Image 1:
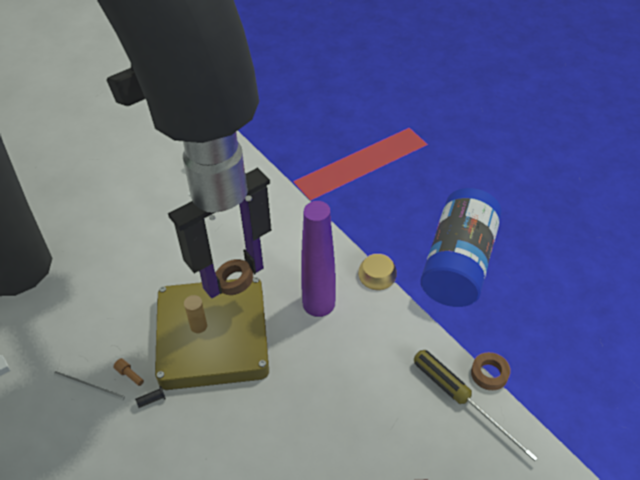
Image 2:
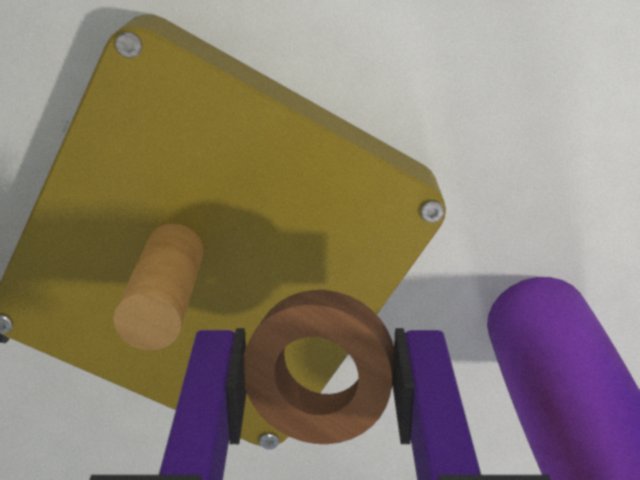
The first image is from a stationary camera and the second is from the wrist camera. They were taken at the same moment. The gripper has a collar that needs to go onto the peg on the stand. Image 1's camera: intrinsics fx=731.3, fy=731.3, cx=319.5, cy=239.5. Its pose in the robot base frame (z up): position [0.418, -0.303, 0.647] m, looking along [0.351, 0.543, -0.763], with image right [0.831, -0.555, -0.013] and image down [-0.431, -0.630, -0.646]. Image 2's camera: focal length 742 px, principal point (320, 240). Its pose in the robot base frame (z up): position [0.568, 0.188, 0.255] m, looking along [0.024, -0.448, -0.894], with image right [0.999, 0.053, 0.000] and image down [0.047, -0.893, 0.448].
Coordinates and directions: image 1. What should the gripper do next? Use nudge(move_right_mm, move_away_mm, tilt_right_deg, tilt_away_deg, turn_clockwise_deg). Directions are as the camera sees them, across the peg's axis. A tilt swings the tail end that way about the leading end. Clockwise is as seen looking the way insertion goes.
nudge(-42.1, -10.3, 13, -6, 0)
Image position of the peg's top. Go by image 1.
(192, 302)
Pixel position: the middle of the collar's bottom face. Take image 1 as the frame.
(235, 280)
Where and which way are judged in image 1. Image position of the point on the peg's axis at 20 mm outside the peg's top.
(189, 289)
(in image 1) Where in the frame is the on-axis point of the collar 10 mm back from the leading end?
(232, 273)
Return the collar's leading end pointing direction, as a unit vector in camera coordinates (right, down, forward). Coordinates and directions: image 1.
[0.26, 0.65, 0.71]
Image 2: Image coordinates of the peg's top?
(147, 322)
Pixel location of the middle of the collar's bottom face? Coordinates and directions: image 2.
(323, 357)
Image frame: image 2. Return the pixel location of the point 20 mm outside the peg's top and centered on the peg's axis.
(128, 372)
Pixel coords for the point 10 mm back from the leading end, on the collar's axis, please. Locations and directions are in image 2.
(316, 375)
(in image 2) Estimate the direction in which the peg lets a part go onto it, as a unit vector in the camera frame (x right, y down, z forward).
[0.00, -0.45, 0.89]
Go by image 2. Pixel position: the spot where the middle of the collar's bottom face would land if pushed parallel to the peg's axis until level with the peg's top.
(323, 344)
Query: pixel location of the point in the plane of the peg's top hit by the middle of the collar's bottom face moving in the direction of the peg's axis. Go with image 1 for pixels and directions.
(236, 284)
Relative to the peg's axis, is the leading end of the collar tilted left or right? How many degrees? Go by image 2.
right, 12°
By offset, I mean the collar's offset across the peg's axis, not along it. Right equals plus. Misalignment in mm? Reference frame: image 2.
43.3 mm
